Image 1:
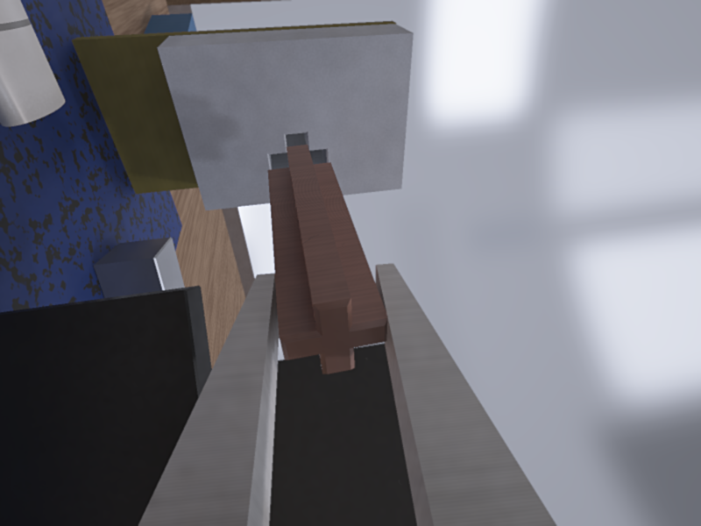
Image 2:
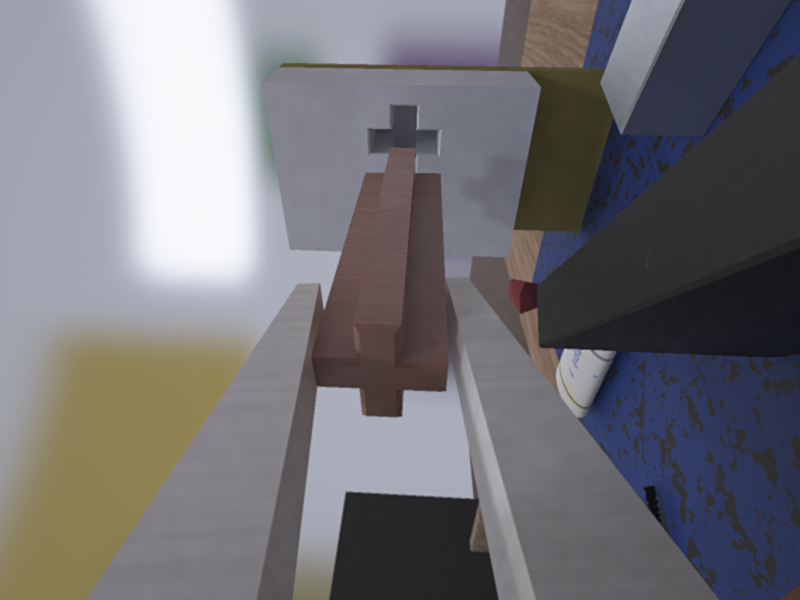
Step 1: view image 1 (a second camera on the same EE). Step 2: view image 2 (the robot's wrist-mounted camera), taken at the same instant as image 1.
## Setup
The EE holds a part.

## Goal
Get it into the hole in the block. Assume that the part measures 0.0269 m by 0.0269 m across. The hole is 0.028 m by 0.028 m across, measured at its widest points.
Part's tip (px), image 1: (300, 174)
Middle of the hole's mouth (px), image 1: (298, 161)
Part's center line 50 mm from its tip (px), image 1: (314, 241)
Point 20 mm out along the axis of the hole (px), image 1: (302, 180)
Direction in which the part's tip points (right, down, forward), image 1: [-0.19, -0.61, 0.77]
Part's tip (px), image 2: (403, 183)
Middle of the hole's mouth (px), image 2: (403, 142)
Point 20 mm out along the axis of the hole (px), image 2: (401, 161)
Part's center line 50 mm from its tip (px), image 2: (393, 258)
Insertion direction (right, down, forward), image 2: [0.05, -0.61, 0.79]
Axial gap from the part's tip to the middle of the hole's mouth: 25.8 mm
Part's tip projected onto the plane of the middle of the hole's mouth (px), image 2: (405, 157)
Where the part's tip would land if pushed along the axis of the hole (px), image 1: (295, 150)
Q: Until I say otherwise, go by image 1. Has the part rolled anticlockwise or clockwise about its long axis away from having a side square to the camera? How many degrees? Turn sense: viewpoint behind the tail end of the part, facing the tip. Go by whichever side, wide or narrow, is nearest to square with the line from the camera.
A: Clockwise, 4 degrees
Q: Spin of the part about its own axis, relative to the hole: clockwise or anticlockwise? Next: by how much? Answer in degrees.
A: Anticlockwise, 1 degree
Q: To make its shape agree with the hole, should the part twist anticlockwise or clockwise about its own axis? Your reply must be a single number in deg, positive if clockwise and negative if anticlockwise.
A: 1
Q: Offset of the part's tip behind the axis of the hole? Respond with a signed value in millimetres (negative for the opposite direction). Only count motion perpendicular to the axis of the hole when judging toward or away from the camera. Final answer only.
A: -6.0
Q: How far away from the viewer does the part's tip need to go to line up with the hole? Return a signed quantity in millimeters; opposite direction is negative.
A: 6.0
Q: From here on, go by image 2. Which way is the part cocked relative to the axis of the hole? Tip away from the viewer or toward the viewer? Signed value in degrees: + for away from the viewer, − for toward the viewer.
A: 0
